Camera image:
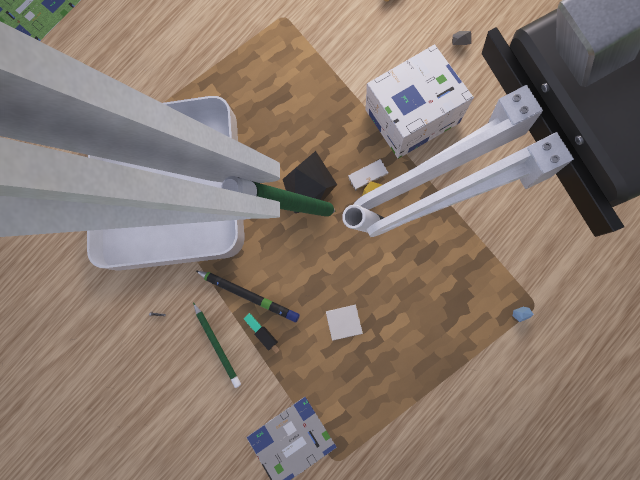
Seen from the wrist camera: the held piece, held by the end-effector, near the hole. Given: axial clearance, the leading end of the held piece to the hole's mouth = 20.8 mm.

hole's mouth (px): (353, 216)
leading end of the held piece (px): (335, 211)
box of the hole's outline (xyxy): [344, 207, 362, 225]
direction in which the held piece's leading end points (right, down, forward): [0.33, -0.01, 0.94]
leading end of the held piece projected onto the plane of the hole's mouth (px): (347, 215)

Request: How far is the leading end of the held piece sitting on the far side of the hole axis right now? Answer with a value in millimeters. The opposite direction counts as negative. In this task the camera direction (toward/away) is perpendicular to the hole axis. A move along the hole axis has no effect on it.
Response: 4.0

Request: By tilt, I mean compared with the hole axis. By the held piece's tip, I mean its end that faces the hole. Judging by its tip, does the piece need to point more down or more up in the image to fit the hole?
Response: down

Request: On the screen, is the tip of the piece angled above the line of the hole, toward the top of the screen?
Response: Yes

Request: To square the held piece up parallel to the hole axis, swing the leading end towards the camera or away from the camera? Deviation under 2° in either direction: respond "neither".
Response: towards
